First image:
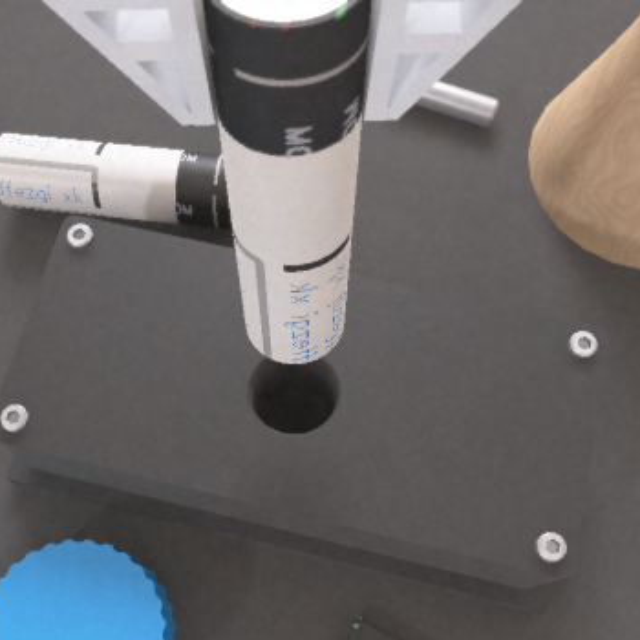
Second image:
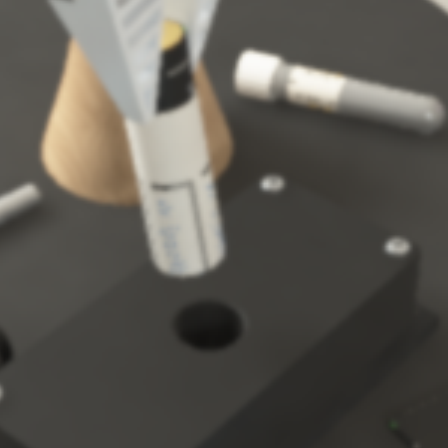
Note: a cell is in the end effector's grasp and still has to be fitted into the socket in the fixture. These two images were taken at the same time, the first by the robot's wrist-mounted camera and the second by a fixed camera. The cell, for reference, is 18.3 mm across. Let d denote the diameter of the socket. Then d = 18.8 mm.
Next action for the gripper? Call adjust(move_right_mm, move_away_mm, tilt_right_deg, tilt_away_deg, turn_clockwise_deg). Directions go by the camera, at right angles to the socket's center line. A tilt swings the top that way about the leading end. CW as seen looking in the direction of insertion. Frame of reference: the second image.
adjust(5.0, -2.8, 8, -3, 0)
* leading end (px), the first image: x=294, y=322
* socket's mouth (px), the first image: x=294, y=391
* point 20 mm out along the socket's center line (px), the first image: x=293, y=354
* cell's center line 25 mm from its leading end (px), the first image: x=292, y=230
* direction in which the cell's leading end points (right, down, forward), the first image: [0.03, 0.40, 0.92]
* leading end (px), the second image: x=189, y=254
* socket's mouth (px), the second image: x=209, y=324
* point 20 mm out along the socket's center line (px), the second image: x=209, y=266
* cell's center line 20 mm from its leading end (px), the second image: x=177, y=191
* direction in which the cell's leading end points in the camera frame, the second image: [0.16, 0.87, 0.47]
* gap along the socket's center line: 22 mm
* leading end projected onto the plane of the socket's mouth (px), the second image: x=190, y=317
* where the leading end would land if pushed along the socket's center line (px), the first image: x=295, y=366
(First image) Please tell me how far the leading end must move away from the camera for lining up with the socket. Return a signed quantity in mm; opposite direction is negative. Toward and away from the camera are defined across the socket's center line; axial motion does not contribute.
-6
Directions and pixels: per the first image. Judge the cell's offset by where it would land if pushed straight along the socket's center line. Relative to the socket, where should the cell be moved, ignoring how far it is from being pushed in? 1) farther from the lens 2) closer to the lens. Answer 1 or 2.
2
